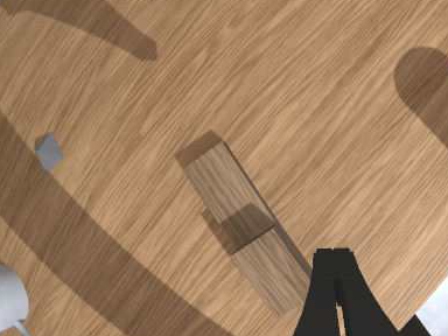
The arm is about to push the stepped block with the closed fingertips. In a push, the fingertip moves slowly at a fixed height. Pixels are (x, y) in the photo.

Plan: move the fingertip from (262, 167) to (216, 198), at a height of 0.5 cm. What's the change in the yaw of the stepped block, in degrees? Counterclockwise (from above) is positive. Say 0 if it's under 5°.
30

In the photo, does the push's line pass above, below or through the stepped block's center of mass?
Above it

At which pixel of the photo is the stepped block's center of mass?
(260, 243)

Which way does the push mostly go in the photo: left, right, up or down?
left
